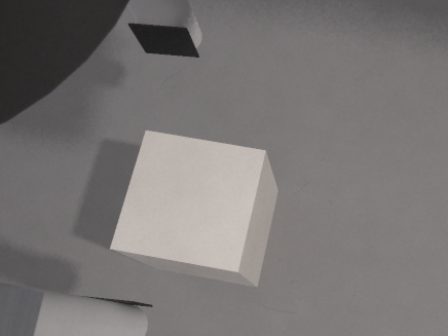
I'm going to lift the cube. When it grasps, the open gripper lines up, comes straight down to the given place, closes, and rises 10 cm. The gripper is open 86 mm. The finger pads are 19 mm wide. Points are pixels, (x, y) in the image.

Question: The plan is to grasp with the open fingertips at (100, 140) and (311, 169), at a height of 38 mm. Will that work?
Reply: Yes
